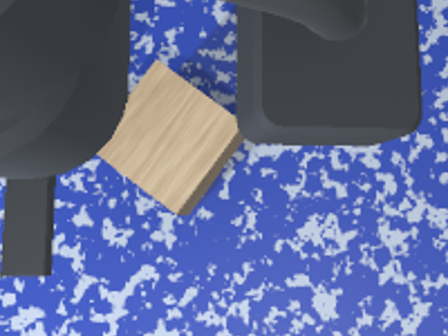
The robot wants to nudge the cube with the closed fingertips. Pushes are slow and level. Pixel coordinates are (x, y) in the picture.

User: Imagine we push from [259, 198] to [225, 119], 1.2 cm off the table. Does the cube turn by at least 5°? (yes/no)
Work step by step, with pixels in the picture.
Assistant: In the picture, it goes mostly up.
The center of mass is at [173, 141].
The push's line passes right of the center of mass.
Pushing up, right of the center of mass, turns it counterclockwise.
Answer: yes
